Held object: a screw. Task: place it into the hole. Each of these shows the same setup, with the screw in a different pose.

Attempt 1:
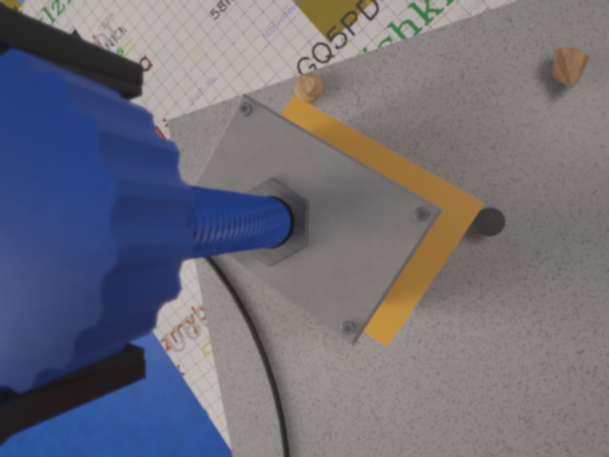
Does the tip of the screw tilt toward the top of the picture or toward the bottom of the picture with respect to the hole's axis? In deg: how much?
0.0 degrees
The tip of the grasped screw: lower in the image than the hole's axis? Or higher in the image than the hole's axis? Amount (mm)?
0.0 mm
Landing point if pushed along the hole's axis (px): x=269, y=222
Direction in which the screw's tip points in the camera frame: [0.28, -0.02, 0.96]

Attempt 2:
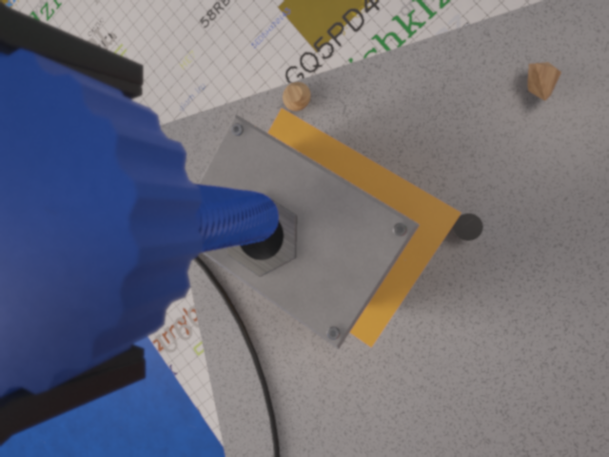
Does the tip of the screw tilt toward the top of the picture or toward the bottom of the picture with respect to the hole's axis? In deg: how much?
Up, 0.9 degrees
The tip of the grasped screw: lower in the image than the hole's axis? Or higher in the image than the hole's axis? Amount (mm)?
Higher, 7.8 mm
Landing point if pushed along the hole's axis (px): x=266, y=216
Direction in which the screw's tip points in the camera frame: [0.22, -0.04, 0.98]

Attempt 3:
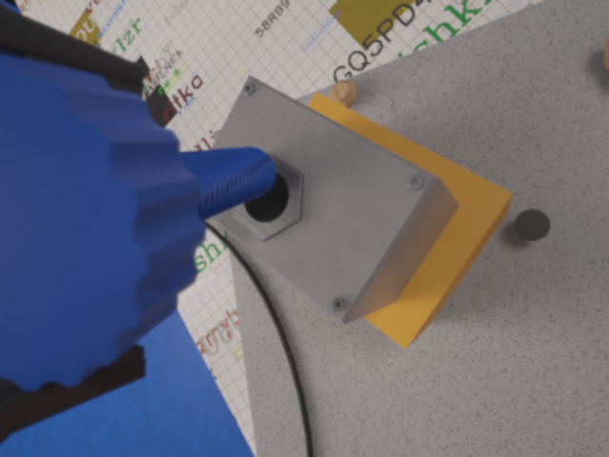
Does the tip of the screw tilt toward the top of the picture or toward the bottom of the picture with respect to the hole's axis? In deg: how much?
Up, 11.9 degrees
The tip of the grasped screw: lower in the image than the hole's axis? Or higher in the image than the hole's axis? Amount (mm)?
Higher, 7.6 mm
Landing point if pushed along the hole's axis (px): x=259, y=174
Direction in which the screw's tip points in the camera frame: [0.20, -0.22, 0.95]

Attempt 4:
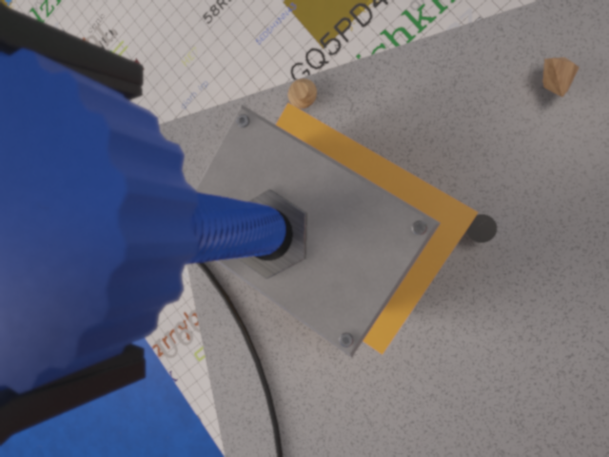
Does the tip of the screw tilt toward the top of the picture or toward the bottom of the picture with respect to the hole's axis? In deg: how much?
Down, 1.8 degrees
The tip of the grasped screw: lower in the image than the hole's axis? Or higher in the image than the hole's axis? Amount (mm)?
Higher, 1.9 mm
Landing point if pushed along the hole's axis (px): x=264, y=229
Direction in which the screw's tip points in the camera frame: [0.25, 0.01, 0.97]

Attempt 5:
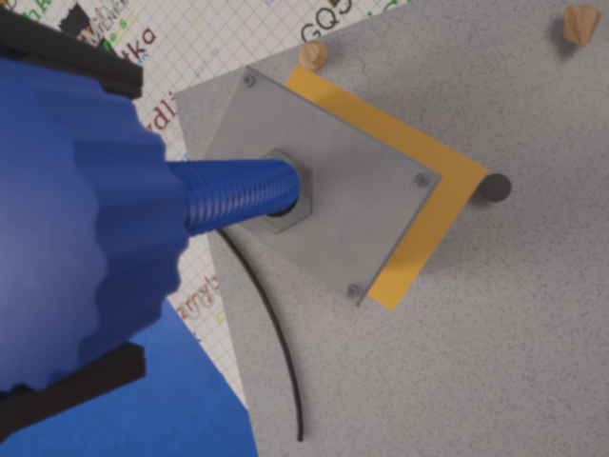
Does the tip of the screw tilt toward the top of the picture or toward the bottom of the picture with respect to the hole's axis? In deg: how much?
Up, 4.6 degrees
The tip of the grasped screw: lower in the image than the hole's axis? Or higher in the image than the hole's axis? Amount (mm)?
Higher, 2.9 mm
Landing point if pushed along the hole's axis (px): x=284, y=185
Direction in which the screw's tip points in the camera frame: [0.33, -0.17, 0.93]

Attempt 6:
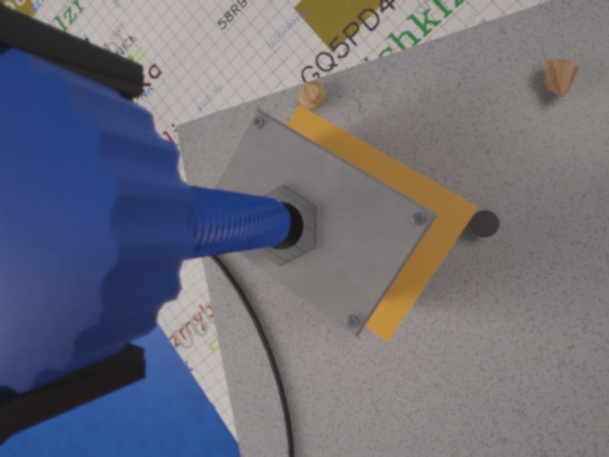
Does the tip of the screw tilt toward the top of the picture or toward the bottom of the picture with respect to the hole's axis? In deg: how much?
0.0 degrees
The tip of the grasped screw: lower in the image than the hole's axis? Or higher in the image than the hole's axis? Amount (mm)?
Higher, 1.4 mm
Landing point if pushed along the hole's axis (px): x=282, y=222
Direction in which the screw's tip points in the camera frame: [0.28, -0.02, 0.96]

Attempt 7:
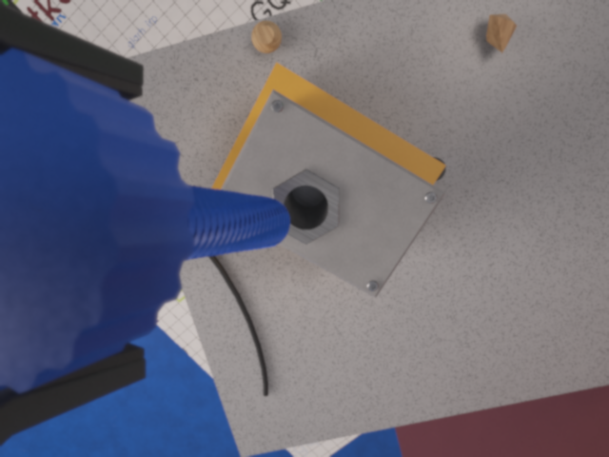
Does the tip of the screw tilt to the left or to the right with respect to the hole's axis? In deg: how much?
Right, 14.9 degrees
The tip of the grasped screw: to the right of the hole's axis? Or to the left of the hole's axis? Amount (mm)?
Left, 14.1 mm
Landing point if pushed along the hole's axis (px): x=276, y=208
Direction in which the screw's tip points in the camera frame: [0.28, -0.02, 0.96]

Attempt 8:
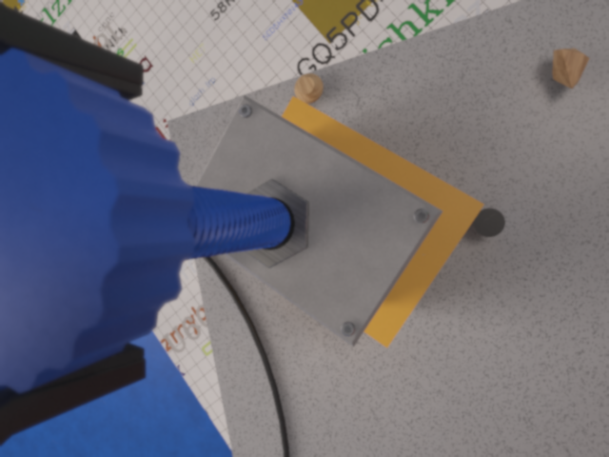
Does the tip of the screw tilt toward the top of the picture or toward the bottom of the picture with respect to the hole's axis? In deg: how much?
0.0 degrees
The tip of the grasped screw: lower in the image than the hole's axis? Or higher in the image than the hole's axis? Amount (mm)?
Higher, 0.5 mm
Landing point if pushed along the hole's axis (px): x=269, y=222
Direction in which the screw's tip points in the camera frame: [0.28, -0.02, 0.96]
